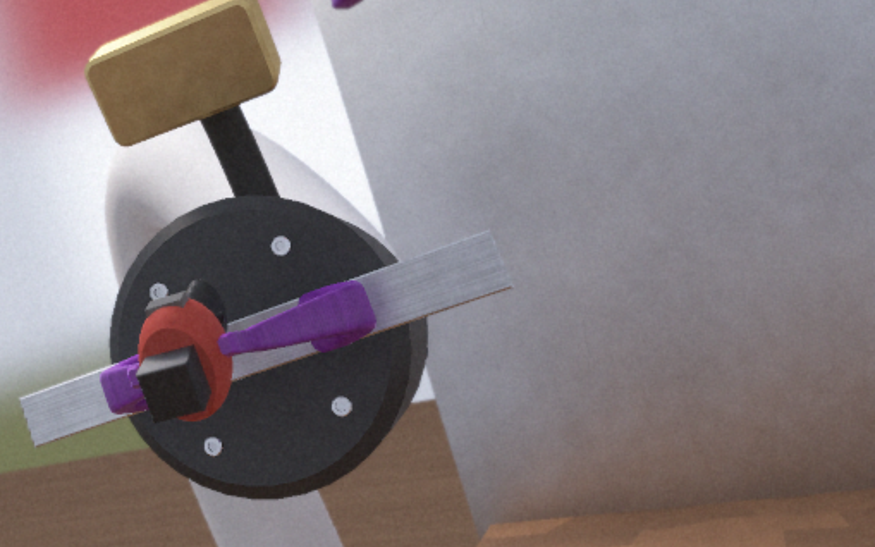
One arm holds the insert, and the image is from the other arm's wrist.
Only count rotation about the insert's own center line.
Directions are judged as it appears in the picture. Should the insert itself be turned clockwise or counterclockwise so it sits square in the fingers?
Counterclockwise
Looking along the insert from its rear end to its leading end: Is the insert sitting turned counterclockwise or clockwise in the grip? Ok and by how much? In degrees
4° counterclockwise
